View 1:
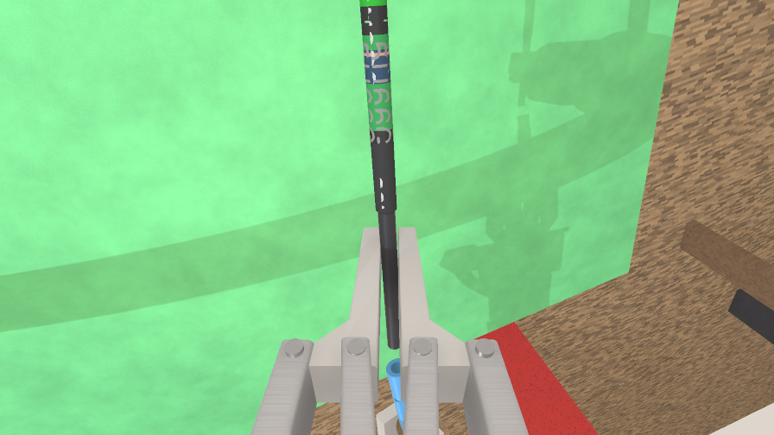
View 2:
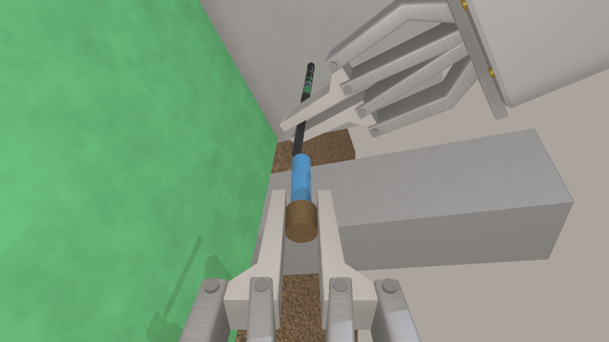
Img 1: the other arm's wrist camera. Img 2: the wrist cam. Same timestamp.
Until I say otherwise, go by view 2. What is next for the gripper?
Tilt the gripped cover's tail end 5° to the left and 5° nearer to the camera, pivoting on its leading end. Move the gripped cover 3 mm to the left and 2 mm further from the camera. Then slide it straight on.
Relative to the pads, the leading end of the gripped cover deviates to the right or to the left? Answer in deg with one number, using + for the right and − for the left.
0
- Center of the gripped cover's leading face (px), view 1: (398, 367)
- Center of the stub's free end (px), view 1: (394, 344)
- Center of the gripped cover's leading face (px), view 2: (301, 160)
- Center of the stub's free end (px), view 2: (296, 153)
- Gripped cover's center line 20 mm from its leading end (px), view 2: (301, 186)
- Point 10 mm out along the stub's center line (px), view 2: (294, 163)
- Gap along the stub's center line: 9 mm
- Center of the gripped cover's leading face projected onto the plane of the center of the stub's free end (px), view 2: (302, 151)
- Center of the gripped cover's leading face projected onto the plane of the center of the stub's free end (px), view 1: (397, 351)
